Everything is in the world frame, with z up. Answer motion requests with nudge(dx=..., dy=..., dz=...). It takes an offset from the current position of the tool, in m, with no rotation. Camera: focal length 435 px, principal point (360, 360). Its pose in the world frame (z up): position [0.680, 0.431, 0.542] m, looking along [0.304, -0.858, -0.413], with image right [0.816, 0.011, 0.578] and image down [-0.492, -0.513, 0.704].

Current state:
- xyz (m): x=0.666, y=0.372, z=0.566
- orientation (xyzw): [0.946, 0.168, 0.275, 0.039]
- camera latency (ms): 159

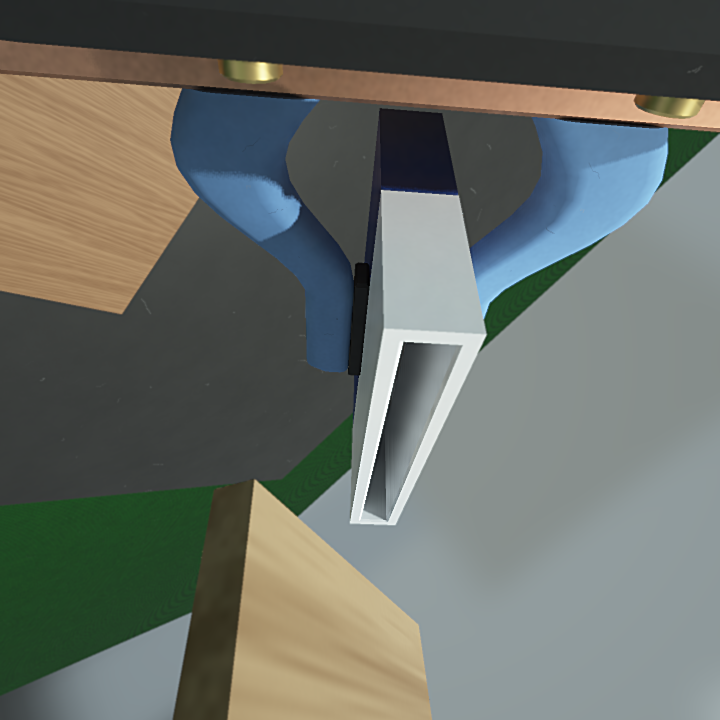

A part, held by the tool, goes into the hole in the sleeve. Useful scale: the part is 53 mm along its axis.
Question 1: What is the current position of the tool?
x=0.666, y=0.372, z=0.566
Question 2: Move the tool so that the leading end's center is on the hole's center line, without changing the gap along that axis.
nudge(dx=0.005, dy=0.002, dz=0.003)
